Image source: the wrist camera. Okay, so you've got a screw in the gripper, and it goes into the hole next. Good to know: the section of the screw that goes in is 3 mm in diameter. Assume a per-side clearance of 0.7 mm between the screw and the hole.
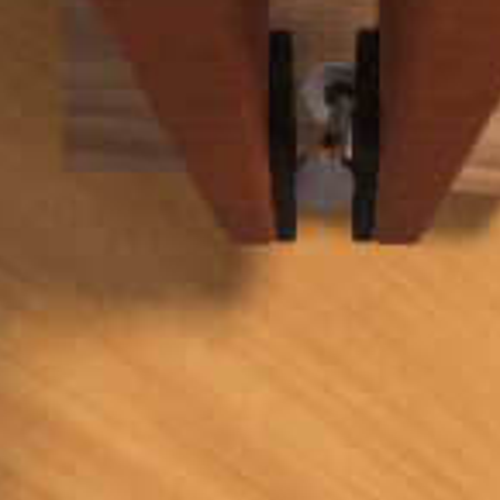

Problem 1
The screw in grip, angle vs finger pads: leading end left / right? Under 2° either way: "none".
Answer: right
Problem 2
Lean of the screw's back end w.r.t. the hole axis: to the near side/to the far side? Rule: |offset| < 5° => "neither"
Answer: neither
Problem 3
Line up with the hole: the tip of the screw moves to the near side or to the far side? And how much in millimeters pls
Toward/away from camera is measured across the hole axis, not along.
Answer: far side, 0.1 mm
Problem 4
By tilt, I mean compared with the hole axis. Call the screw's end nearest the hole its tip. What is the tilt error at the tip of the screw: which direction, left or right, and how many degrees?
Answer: Right, 6°
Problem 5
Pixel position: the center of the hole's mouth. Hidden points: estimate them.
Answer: [338, 94]
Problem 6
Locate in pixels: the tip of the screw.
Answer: [343, 107]
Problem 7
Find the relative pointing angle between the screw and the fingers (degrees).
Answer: 52°
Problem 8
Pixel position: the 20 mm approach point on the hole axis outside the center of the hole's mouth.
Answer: [340, 141]
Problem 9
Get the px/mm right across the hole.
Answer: 7.5
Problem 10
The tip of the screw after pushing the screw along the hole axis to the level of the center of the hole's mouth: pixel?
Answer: [343, 93]
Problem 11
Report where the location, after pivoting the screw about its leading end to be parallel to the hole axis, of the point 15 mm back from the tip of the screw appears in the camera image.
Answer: [345, 144]
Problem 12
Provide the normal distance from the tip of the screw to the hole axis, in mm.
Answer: 0.6 mm
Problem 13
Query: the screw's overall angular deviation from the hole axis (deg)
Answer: 7°
